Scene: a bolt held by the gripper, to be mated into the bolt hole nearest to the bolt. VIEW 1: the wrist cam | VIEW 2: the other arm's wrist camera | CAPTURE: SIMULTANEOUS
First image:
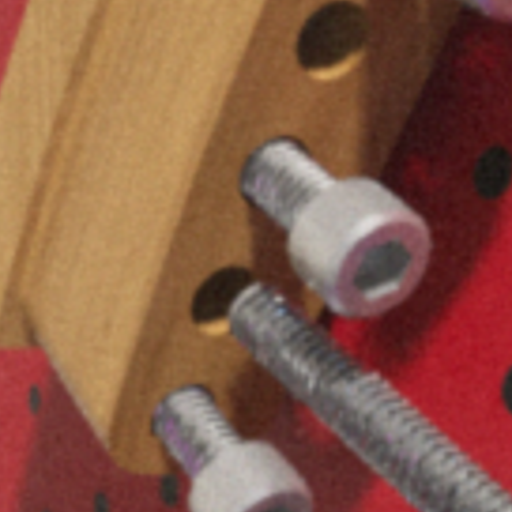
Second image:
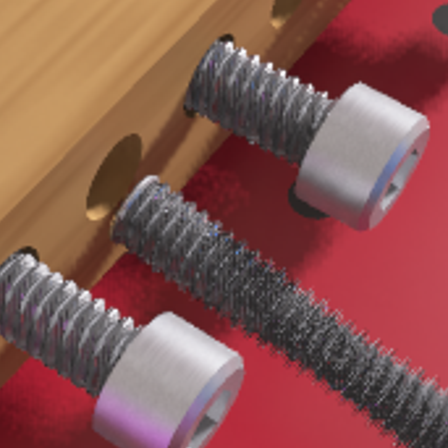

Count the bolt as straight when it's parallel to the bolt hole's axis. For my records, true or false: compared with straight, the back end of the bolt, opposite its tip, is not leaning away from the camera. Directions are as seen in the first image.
False
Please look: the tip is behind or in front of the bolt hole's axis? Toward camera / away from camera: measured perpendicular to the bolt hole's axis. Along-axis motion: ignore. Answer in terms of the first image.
behind
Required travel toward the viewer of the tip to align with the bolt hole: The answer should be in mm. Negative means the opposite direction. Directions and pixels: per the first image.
3
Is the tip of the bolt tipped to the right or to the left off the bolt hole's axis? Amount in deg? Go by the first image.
left, 4°
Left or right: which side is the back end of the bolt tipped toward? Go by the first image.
Right
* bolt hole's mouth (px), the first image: (225, 299)
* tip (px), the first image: (253, 309)
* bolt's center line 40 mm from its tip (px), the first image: (431, 473)
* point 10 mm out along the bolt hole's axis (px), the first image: (257, 334)
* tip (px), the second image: (131, 206)
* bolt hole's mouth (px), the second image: (114, 177)
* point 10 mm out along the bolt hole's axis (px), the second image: (181, 217)
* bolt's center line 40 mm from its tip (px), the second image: (397, 399)
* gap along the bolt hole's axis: 3 mm
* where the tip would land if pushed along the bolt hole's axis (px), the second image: (114, 196)
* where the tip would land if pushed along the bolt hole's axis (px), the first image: (245, 300)
